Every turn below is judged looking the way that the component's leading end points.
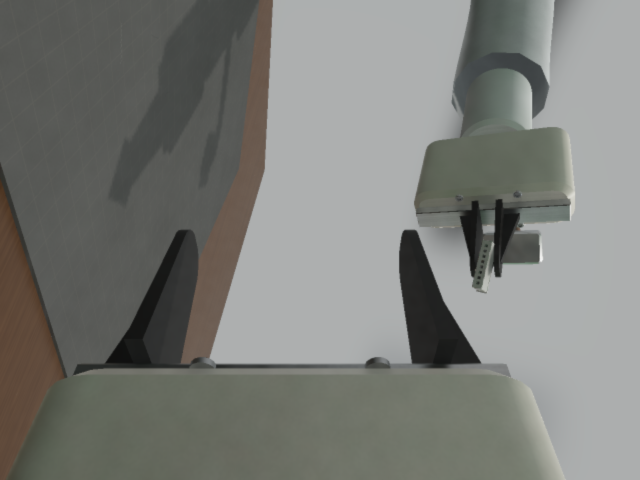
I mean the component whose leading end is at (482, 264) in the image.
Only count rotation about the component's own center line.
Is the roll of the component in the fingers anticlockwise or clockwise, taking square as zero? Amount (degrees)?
Anticlockwise, 12.9°
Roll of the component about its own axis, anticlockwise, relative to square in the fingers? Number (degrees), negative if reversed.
12.9
